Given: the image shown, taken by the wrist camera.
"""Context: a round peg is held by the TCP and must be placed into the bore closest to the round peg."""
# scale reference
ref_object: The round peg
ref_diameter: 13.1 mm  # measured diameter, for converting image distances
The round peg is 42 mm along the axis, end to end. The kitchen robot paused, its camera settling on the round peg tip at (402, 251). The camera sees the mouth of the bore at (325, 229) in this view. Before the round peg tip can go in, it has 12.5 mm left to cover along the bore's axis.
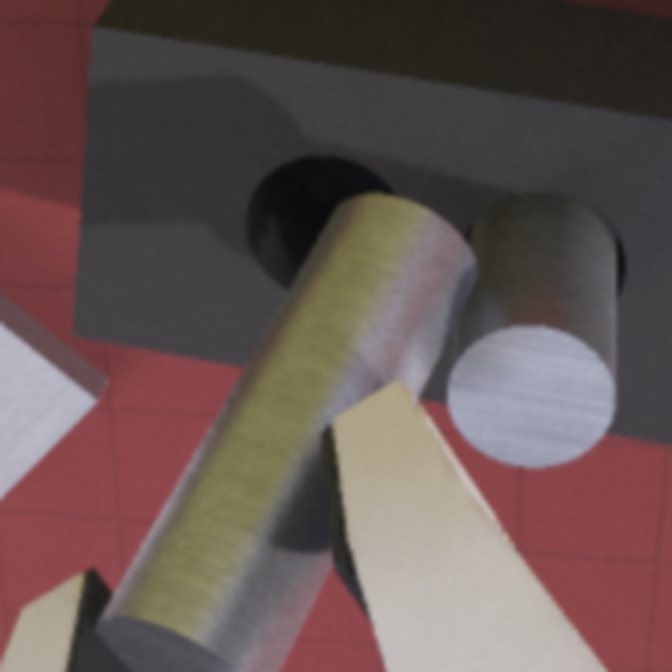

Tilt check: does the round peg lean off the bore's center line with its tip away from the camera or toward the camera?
toward

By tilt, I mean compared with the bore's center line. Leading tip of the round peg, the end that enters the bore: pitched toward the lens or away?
Toward the lens

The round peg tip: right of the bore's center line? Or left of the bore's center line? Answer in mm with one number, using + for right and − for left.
6.9

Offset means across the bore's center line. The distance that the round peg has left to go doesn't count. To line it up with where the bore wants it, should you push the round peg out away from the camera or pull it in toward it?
Push out

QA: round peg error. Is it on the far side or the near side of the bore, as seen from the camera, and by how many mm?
Near side, 6.4 mm

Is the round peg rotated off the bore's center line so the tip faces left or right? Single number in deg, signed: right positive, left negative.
12

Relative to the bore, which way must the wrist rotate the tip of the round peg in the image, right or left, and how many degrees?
Left, 12 degrees
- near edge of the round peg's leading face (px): (409, 201)
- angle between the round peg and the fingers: 43 degrees
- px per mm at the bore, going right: 11.0
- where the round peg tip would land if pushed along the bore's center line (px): (416, 187)
